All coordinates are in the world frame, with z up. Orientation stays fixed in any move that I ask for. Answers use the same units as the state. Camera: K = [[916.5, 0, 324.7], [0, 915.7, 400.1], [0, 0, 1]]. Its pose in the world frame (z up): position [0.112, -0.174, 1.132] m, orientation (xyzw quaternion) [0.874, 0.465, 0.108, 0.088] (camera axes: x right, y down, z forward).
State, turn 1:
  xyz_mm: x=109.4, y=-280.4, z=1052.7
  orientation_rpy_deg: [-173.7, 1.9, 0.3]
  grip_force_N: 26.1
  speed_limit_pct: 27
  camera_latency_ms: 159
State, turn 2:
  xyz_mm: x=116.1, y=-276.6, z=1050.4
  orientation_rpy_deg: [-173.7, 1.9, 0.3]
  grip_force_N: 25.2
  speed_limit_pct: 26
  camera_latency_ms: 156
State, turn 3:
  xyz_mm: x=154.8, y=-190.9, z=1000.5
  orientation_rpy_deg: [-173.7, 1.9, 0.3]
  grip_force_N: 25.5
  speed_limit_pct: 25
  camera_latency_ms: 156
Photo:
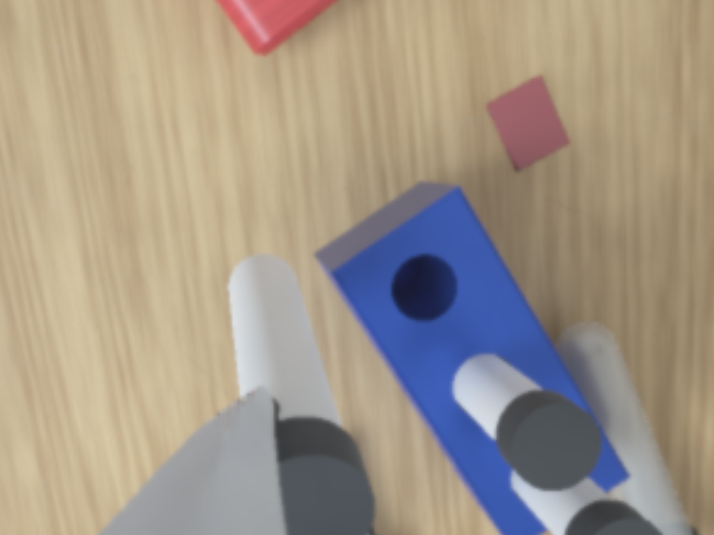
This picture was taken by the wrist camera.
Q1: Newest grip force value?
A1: 25.5 N
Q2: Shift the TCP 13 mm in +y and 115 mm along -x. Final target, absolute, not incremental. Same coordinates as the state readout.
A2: x=39.8, y=-177.9, z=1000.5
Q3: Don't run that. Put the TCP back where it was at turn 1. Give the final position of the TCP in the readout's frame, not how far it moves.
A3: x=109.4, y=-280.4, z=1052.7
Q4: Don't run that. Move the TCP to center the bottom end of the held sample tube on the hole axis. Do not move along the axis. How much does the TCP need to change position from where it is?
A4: x=23.8, y=31.3, z=0.0
